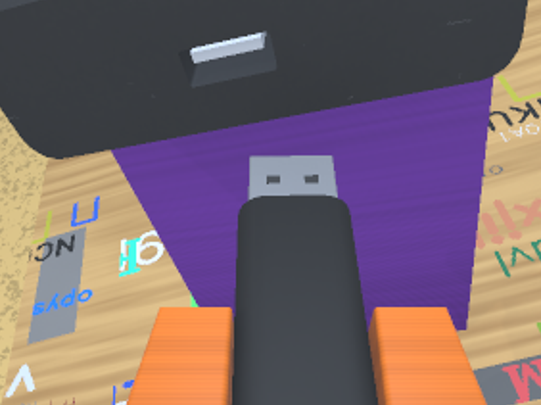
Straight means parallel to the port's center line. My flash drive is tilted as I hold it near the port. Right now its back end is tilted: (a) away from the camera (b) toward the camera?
b
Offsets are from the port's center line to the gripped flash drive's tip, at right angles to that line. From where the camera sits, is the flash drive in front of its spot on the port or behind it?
behind
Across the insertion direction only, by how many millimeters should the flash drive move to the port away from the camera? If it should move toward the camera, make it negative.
-12 mm
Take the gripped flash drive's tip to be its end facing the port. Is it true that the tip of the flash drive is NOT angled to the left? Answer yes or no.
no
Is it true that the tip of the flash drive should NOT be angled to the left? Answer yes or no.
yes
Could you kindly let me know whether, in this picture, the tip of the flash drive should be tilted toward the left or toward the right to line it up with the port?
The tip should be tilted toward the right.
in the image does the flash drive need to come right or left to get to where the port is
left
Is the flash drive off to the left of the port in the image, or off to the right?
It's off to the right.
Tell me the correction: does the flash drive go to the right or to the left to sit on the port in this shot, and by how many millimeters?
To the left, 11 millimeters
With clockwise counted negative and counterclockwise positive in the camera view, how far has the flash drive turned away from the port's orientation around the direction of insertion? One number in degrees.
-14°
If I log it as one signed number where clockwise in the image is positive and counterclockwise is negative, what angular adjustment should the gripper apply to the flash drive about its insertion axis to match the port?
-14°
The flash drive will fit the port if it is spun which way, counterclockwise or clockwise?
counterclockwise
